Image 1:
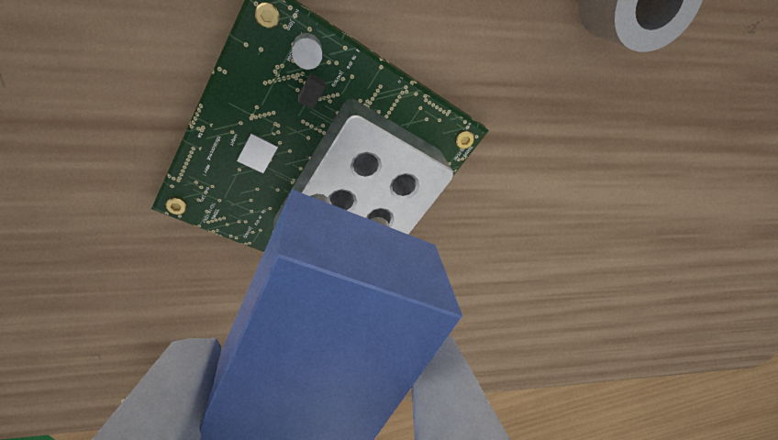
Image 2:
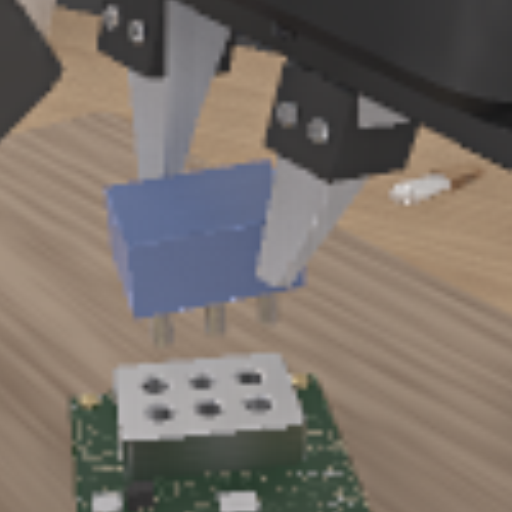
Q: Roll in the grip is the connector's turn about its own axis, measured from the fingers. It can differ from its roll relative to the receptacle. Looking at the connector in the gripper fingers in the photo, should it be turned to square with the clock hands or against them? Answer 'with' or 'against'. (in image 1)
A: against
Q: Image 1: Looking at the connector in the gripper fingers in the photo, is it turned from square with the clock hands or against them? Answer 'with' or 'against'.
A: with
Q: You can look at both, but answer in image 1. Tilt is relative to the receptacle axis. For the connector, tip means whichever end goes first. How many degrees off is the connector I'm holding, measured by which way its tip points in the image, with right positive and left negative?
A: 2°
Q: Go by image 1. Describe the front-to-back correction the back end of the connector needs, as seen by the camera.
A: Leaning away from the camera
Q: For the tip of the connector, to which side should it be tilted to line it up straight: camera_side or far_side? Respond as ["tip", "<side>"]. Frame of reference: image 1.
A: ["tip", "camera_side"]
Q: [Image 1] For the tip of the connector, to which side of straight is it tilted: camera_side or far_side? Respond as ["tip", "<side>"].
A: ["tip", "far_side"]
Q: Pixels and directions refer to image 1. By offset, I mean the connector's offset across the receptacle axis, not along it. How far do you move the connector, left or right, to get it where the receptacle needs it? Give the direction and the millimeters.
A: 10.0 mm right
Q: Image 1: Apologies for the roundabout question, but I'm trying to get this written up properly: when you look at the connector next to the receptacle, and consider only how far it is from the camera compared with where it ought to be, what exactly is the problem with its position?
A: It's too close to the camera
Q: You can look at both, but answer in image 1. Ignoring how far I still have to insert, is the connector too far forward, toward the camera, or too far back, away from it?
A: It's too far forward.
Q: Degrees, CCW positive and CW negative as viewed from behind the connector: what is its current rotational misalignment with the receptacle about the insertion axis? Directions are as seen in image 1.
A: 6°
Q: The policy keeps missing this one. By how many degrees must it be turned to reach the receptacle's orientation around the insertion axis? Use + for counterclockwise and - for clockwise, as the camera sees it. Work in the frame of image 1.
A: -6°
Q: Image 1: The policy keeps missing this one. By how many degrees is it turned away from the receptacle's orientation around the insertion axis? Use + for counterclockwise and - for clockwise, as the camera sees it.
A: 6°
